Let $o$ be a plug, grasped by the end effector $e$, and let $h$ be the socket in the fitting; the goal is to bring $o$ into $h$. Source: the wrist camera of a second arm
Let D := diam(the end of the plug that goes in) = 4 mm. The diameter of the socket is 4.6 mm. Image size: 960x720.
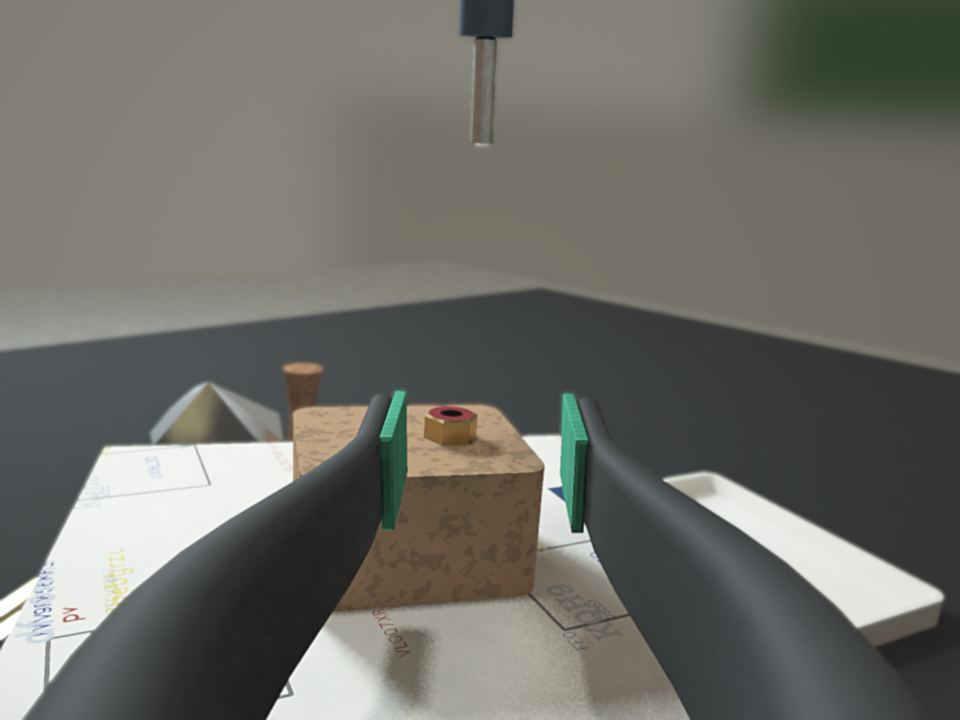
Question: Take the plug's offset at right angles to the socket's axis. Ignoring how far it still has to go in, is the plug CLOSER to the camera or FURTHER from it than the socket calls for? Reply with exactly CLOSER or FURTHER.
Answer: CLOSER
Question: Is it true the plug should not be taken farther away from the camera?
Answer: No
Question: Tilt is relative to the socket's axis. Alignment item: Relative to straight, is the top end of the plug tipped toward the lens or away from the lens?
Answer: The top end is tipped 4° toward the lens.
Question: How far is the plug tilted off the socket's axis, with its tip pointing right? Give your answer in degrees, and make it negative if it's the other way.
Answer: +2
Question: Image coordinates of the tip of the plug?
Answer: [481, 146]
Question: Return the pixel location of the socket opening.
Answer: [451, 413]
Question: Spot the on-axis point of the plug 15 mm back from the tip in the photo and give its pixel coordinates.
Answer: [485, 55]
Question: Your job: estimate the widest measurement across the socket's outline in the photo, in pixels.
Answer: 23
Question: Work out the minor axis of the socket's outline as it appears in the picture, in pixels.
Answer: 7
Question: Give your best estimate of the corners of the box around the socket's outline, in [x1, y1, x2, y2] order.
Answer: [440, 409, 463, 417]
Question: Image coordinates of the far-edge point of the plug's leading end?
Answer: [481, 145]
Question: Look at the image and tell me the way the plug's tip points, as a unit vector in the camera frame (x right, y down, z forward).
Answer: [-0.04, 0.95, 0.32]
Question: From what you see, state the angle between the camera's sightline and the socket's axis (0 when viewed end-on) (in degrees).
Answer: 72
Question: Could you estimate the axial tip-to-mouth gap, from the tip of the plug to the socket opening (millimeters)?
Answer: 52.1
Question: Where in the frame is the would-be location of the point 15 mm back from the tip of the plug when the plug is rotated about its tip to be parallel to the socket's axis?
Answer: [487, 56]
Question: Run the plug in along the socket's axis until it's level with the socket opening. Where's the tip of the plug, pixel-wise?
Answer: [462, 424]
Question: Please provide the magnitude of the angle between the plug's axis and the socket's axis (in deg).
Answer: 5
